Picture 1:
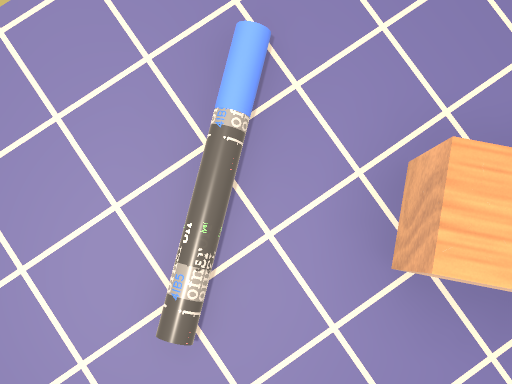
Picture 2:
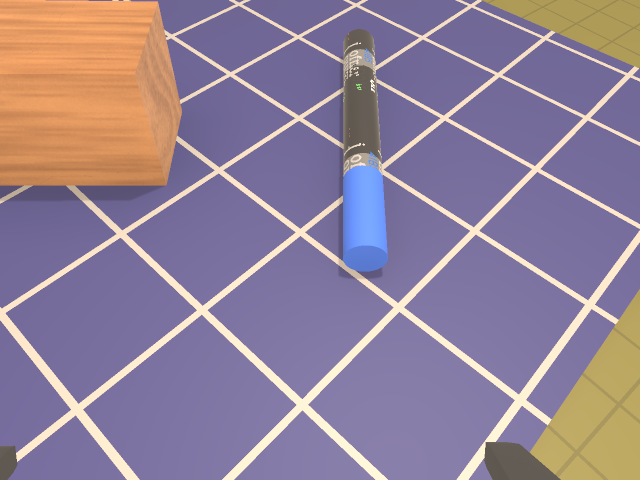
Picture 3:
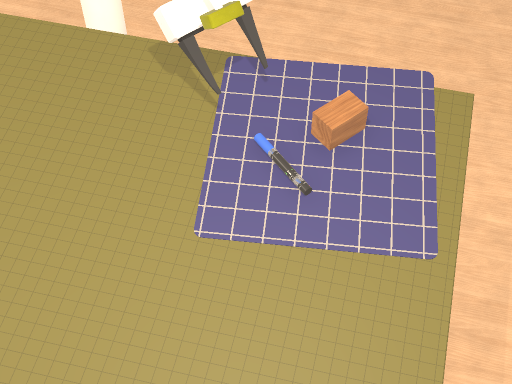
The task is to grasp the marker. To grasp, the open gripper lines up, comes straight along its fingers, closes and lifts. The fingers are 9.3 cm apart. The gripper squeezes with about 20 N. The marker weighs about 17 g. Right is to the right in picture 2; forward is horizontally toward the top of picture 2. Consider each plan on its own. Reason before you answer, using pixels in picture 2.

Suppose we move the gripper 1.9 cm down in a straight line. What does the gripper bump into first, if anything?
Path of the gripper's tip: (253, 453) to (259, 478)
Height above the table: 5.4 cm to 3.6 cm
Nothing is in the way.
Answer: Nothing

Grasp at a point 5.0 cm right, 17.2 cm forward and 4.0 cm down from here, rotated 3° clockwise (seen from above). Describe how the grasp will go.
Open fingertips: (295, 87) and (498, 97)
Their height above the table: 1.4 cm
Way in: clear.
The fingers overlap it by 0.6 cm from their tips.
They meet a corner or a slope.
That's too steep for friction to hold.
Answer: It slips out as the fingers close.

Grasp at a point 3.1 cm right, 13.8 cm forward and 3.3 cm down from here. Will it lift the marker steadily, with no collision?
Open fingertips: (247, 128) and (474, 130)
Their height above the table: 2.1 cm
Way in: clear.
Between the pads: nothing. They close 0.4 cm to the side of it.
Answer: No.

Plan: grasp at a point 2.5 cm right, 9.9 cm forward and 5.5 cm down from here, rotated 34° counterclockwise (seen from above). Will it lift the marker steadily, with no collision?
Open fingertips: (244, 292) and (433, 189)
Their height above the table: -0.1 cm
Way in: a finger hits the table at (239, 304).
Answer: No
